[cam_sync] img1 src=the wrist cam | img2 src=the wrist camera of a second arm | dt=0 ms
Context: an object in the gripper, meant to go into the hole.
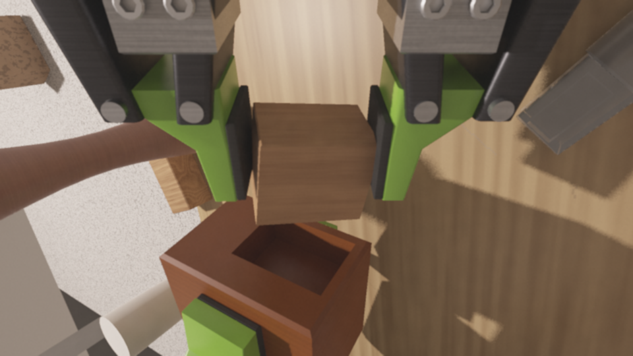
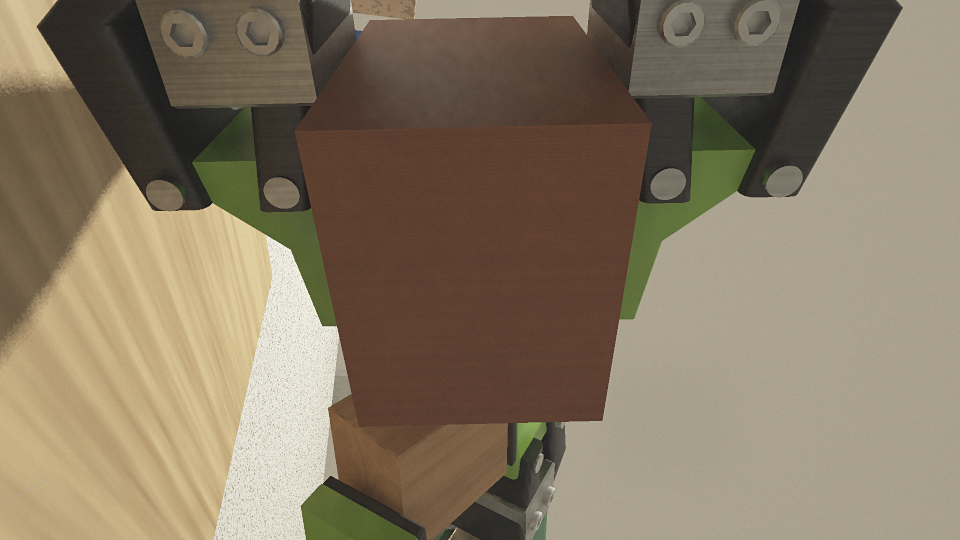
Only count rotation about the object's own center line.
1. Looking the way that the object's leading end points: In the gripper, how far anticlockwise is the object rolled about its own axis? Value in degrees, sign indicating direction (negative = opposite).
+11
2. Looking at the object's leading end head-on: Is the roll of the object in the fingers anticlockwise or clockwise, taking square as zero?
Clockwise
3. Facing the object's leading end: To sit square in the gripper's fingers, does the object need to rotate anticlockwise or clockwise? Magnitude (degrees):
11° anticlockwise
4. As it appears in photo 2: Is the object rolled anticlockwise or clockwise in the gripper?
Clockwise
